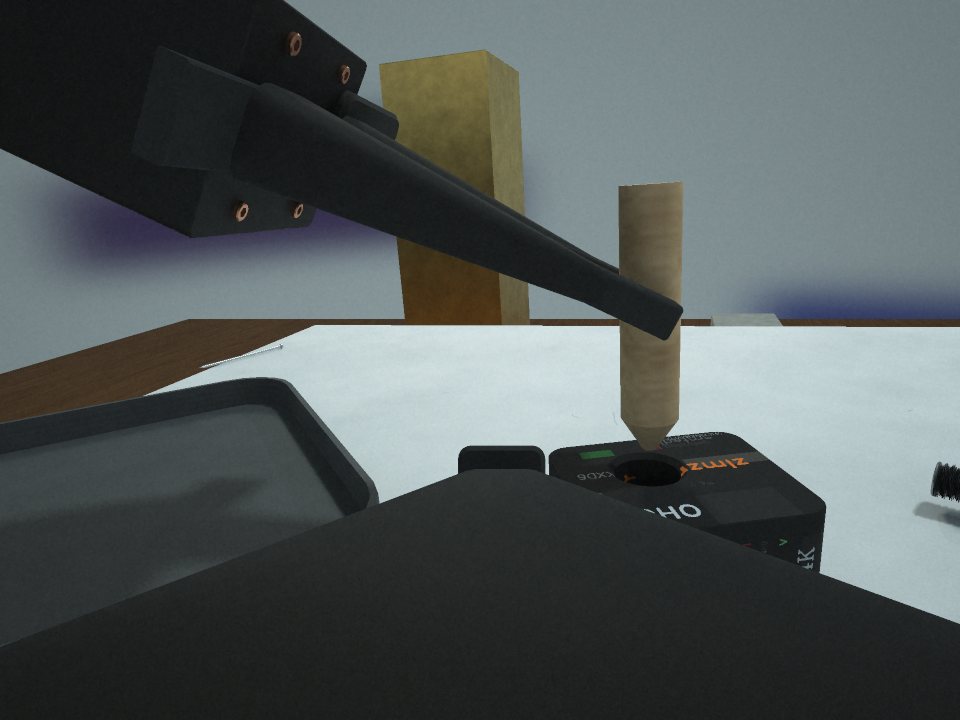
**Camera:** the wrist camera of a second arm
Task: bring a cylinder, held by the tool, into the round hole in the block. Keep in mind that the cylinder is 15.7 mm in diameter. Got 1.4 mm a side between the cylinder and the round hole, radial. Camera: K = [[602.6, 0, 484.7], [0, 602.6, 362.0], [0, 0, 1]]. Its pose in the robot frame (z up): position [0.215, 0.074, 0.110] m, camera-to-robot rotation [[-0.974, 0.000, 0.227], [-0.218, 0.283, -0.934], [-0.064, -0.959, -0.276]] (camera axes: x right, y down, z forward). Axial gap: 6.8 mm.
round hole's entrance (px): [647, 468]
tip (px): [649, 447]
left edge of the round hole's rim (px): [614, 466]
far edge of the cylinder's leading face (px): [649, 445]
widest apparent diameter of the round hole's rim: 67 px
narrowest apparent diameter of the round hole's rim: 29 px
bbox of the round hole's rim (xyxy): [614, 454, 680, 483]
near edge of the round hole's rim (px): [646, 483]
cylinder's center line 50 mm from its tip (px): [650, 271]
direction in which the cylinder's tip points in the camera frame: [0.07, 0.96, 0.27]
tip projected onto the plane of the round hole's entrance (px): [649, 469]
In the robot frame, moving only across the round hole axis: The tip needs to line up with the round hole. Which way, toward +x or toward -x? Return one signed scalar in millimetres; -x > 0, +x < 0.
-0.5
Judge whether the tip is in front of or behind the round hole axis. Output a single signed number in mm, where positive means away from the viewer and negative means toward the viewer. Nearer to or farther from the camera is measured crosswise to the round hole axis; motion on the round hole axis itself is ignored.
-0.9
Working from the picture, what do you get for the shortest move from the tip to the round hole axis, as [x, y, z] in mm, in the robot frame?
[0.5, -0.9, 0.0]
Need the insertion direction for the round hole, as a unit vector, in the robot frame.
[0.00, 0.00, -1.00]
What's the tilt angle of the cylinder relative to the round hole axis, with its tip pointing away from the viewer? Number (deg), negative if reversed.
0.0
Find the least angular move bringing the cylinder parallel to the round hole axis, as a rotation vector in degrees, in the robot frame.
[0, 0, 0]
